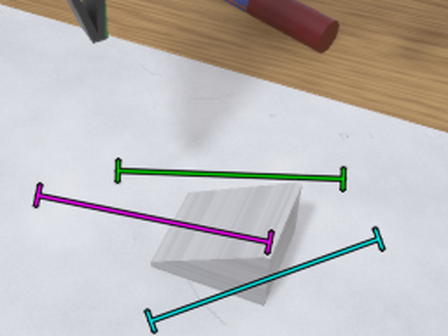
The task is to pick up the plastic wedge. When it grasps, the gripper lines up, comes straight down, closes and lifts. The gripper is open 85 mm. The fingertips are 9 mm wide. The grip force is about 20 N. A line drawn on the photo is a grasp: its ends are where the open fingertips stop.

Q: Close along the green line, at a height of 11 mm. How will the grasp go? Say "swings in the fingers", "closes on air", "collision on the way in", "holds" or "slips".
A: closes on air
